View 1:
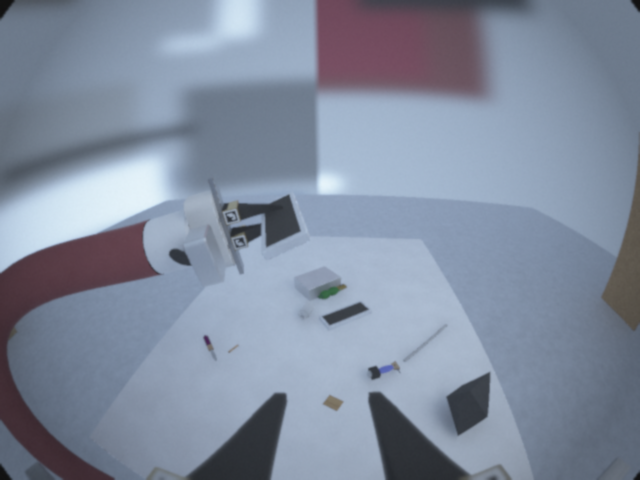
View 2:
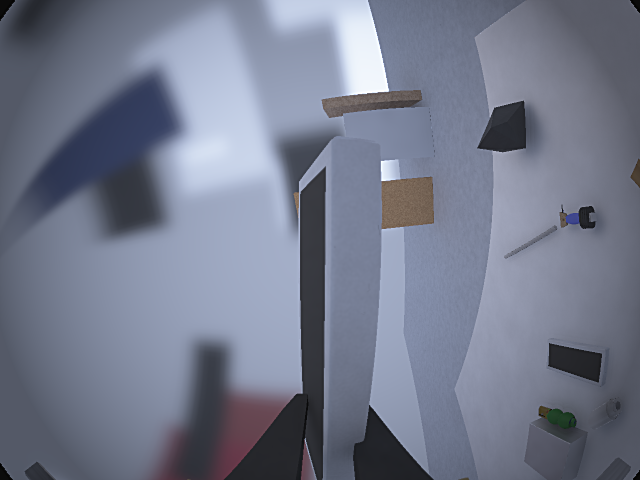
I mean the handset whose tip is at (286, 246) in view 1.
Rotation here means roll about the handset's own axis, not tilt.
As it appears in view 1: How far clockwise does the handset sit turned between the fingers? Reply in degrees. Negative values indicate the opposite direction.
-14.1

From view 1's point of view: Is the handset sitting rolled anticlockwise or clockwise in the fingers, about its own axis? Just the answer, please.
anticlockwise

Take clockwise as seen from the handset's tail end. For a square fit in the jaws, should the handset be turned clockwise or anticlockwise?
anticlockwise

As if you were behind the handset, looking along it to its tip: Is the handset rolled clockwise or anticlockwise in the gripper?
clockwise
